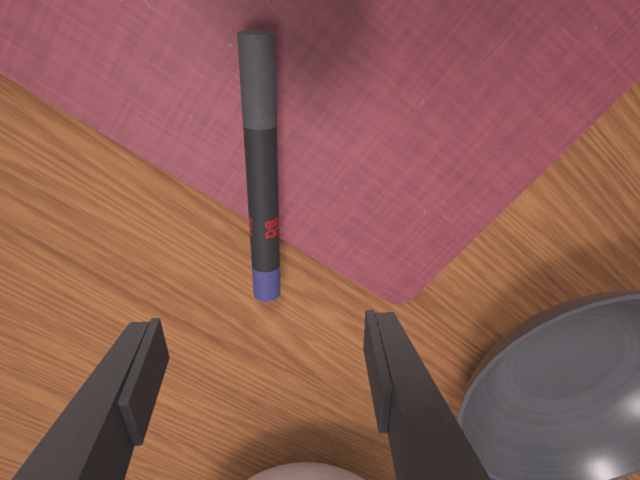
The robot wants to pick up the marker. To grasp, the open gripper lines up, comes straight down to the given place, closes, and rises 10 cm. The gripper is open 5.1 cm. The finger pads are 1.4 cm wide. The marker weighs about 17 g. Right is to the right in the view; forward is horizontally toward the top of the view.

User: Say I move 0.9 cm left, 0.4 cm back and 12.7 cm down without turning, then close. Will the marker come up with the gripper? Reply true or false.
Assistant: true

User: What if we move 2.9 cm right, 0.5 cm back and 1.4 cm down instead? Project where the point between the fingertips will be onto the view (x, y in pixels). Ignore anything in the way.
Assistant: [367, 310]

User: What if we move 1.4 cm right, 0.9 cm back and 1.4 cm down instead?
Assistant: [318, 321]
